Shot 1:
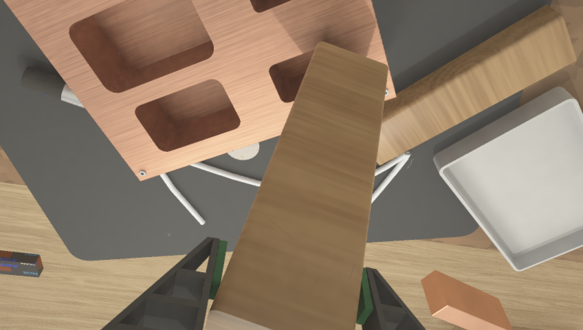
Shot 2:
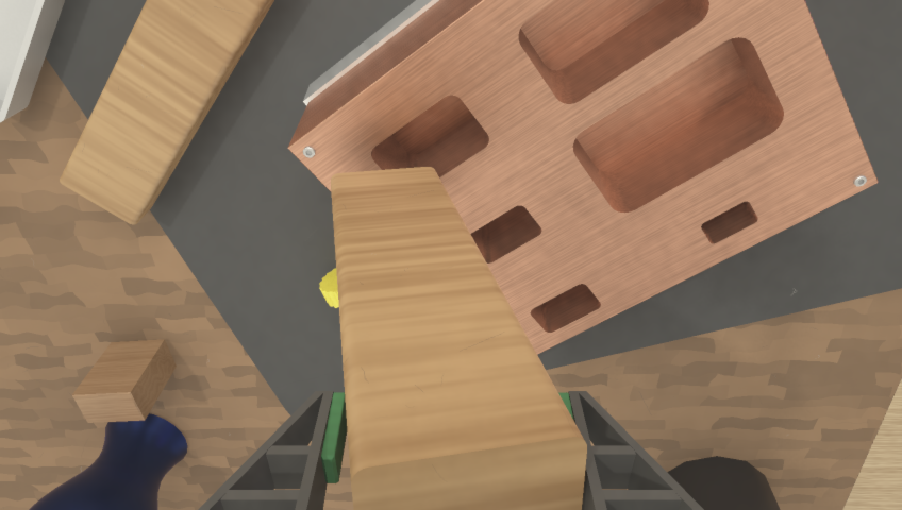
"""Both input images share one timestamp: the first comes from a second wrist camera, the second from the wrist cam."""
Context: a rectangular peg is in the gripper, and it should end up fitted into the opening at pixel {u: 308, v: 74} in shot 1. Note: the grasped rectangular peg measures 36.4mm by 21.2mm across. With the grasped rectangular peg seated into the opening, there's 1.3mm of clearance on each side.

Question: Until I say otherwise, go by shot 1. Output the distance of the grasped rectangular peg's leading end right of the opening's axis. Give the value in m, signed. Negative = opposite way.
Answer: 0.0194

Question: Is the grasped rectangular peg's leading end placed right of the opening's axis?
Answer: yes

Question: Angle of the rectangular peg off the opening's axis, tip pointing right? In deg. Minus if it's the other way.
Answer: 14.5

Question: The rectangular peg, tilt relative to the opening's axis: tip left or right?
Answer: right

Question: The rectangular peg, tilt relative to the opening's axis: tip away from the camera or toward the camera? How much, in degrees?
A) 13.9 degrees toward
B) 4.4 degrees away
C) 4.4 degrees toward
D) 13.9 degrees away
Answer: C

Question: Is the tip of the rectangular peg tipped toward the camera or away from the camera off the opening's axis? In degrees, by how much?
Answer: 4.4 degrees toward

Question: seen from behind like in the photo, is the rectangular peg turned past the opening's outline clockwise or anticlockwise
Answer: clockwise

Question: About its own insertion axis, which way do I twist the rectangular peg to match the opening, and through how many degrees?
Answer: Counterclockwise, through 36.6 degrees.

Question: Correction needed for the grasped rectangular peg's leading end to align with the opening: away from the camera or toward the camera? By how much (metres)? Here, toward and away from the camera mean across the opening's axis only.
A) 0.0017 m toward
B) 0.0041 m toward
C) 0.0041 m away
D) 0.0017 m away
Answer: C

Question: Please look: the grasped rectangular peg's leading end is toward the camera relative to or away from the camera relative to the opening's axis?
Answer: toward

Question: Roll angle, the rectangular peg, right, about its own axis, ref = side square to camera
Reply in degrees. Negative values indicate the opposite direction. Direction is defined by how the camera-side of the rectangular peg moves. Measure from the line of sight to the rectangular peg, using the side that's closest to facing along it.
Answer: 6.8
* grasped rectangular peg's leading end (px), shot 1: (346, 71)
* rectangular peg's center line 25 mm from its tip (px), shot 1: (339, 99)
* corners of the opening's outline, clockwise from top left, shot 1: (266, 67), (337, 41), (350, 81), (283, 104)
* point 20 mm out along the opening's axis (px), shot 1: (310, 91)
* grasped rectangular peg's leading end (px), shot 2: (385, 198)
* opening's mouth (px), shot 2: (429, 147)
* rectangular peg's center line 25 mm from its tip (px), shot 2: (393, 225)
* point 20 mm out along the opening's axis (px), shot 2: (428, 174)
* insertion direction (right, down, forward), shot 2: [0.00, -0.59, 0.81]
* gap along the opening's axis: 0.0144 m
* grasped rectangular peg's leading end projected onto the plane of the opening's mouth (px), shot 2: (388, 178)
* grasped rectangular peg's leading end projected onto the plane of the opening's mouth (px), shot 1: (343, 60)

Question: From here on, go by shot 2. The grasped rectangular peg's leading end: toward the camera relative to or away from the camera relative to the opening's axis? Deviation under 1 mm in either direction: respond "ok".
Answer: away

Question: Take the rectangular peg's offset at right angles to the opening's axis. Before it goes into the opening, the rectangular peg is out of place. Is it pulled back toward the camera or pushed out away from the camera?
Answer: Pushed out
